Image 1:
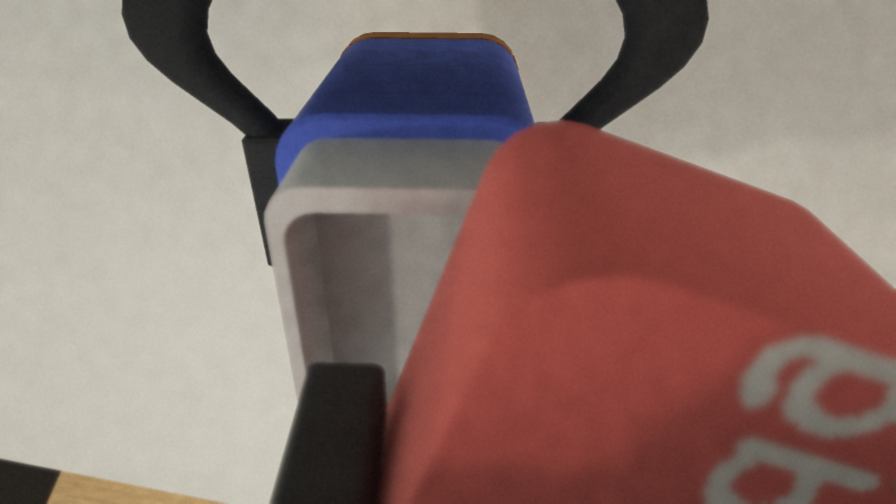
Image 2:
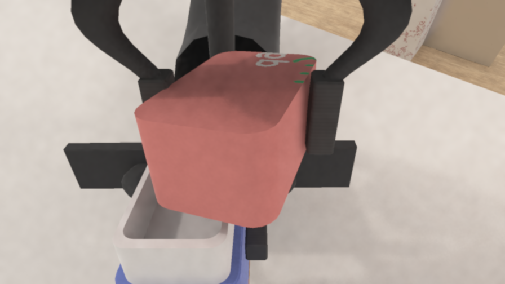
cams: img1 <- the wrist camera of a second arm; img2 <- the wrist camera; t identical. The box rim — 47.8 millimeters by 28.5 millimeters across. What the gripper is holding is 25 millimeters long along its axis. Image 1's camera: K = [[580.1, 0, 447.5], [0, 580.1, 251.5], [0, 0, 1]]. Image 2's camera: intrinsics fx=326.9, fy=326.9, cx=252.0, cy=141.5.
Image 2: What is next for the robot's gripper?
Roll the held lid 18.9 deg anticlockwise, as seen from its tail end. Move the held lid 18.4 mm to the left and 1.4 mm toward the viewer. Then guide it straight on.
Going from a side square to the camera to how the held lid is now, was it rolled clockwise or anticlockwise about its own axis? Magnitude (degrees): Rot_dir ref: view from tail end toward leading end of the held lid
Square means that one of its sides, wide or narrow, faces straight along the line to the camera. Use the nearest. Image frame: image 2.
23.5 deg clockwise
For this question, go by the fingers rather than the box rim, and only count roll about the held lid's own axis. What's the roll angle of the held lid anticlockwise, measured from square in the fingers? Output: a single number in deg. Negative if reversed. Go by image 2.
-17.9
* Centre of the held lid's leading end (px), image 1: [562, 373]
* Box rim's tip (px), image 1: [405, 365]
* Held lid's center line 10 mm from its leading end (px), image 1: [575, 445]
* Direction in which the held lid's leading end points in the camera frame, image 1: [0.05, -0.51, 0.86]
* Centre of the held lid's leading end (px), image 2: [244, 158]
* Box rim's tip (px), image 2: [185, 183]
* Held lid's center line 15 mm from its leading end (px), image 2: [241, 113]
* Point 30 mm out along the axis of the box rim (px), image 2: [169, 90]
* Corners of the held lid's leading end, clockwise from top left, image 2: [228, 114], [316, 125], [271, 234], [146, 204]
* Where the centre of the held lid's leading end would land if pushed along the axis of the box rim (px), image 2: [245, 174]
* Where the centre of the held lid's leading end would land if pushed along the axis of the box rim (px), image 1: [555, 338]
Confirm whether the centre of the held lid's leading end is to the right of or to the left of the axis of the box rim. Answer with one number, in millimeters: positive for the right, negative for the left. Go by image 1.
18.1
